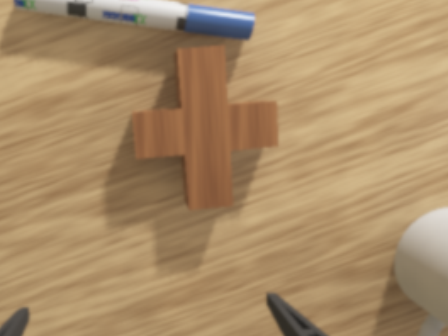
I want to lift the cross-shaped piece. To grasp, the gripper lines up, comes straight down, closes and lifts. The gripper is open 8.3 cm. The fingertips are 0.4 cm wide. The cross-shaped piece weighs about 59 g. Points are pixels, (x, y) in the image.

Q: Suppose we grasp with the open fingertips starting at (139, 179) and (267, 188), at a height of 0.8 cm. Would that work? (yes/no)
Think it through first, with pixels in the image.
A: Way in: clear.
The fingers overlap it by 1.5 cm from their tips.
Width at the pads: 2.7 cm
Once gripped, the pads press on it about 10° from head-on.
Weight: about 59 g
Center of mass: (202, 128), 3.6 cm horizontally from the middle of where it's gripped
The pads can hold that.
Answer: yes
